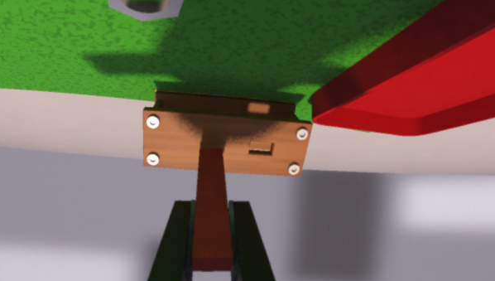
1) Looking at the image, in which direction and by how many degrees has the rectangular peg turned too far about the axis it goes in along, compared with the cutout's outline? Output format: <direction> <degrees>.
counterclockwise 5

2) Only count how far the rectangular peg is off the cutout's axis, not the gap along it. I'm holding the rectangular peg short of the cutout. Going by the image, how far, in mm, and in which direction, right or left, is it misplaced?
26 mm, left

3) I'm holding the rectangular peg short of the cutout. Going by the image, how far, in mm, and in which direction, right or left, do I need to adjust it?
26 mm, right
